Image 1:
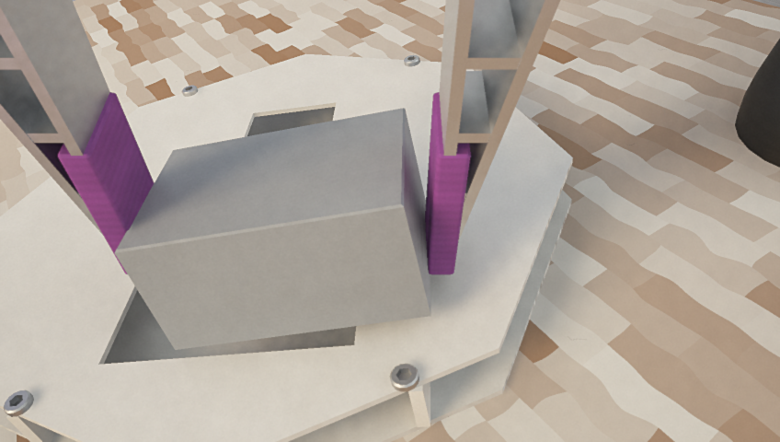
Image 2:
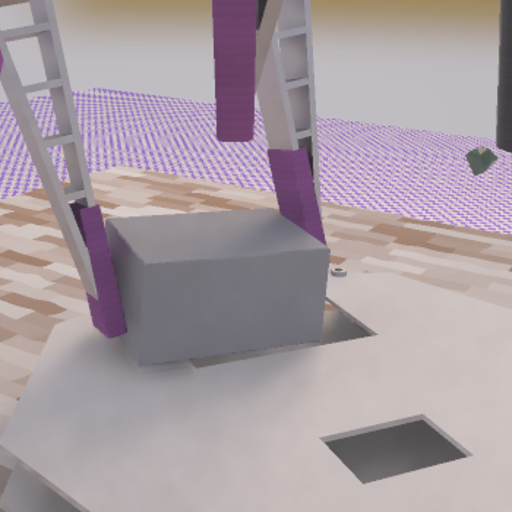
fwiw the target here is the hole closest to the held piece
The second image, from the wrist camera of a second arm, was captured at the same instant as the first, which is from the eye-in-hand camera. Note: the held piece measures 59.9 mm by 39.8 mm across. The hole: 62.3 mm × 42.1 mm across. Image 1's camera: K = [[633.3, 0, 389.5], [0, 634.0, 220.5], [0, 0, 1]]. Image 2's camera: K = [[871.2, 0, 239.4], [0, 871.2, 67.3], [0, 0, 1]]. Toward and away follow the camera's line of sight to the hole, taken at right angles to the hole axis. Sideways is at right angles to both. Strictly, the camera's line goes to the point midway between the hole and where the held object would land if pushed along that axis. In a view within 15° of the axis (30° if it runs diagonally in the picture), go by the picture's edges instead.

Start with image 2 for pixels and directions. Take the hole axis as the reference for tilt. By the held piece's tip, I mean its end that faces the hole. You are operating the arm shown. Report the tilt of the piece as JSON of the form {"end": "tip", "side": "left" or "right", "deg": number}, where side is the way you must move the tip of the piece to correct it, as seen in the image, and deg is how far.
{"end": "tip", "side": "right", "deg": 4.0}
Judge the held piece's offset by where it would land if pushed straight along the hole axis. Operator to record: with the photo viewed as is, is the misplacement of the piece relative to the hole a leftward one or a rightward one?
Leftward
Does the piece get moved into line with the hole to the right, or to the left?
right
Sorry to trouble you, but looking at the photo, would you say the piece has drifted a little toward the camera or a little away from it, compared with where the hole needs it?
toward
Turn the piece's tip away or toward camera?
toward
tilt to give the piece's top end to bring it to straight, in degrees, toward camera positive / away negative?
-1.8°
